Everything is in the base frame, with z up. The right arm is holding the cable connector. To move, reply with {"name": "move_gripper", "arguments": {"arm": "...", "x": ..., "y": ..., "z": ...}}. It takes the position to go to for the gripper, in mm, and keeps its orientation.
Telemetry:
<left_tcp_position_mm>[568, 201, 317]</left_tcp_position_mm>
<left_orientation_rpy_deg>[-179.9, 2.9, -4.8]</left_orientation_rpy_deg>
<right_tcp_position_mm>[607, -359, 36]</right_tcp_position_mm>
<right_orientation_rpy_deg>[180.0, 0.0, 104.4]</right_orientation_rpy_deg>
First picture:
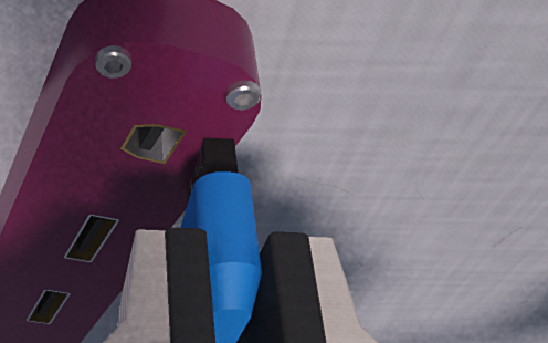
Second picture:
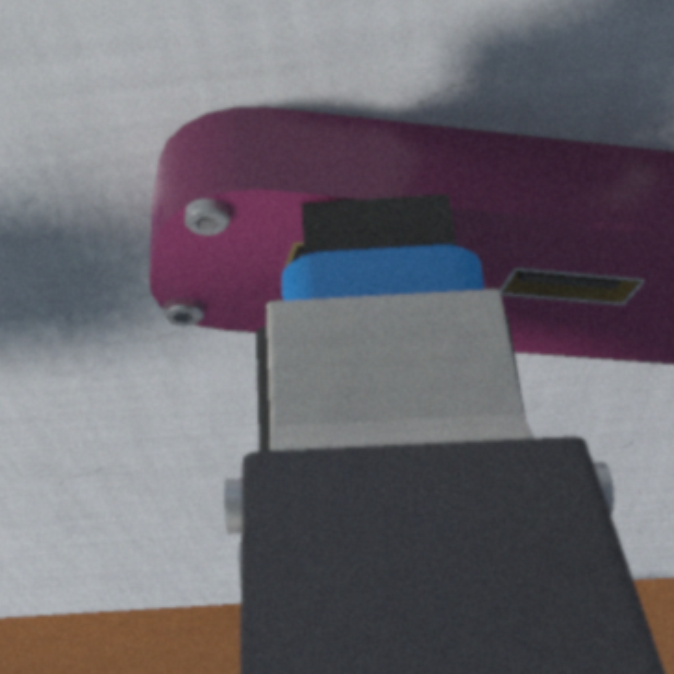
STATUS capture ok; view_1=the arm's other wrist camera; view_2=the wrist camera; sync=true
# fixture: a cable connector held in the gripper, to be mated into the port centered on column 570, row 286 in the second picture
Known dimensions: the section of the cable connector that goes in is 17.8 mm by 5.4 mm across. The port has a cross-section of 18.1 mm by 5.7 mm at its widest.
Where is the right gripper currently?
[607, -359, 36]

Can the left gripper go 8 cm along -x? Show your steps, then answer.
Now at [568, 201, 317]
Move by [-80, 0, 0]
x: 568 - 80 = 488
y: 201 + 0 = 201
z: 317 + 0 = 317
So: {"name": "move_gripper", "arguments": {"arm": "left", "x": 488, "y": 201, "z": 317}}
